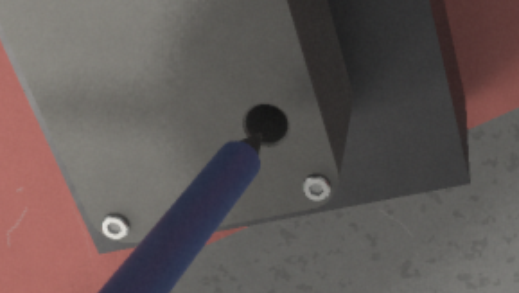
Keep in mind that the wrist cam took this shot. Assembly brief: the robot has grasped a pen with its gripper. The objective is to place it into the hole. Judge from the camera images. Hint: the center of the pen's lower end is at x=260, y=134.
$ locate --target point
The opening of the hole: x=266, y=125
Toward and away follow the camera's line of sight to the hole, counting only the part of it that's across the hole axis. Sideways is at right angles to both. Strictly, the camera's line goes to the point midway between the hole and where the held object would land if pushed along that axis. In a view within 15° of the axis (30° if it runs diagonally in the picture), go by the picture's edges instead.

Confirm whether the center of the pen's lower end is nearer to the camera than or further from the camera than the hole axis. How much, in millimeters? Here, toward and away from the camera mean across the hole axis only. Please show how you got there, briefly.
Leading end at x=260, y=134, hole at x=266, y=125
Gap along the axis ≈ 7.9 mm
Pushed straight in, it lands at x=265, y=119
Its miss has a component of 5.3 px nearer to the camera
Scale that way ≈ 4.17 px/mm
Offset = 5.3 / 4.17 = 1.3 mm
Answer: Nearer, 1.3 mm
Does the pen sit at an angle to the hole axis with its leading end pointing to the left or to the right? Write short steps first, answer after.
Leading end at x=260, y=134
50 mm back along its center line: x=165, y=254
If it were straight, that would be at x=215, y=260
The difference has a component of 50.3 px to the left
At about 6.1 px/mm, that's 50.3 / 6.1 = 8.2 mm
Its rear end leans asin(8.2 / 50) = 9° that way, so its leading end points to the right
Answer: Right
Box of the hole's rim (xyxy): [245, 105, 287, 144]
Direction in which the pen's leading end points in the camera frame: [0.17, -0.51, 0.84]
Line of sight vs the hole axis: 26°
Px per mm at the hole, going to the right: 4.7
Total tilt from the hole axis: 10°
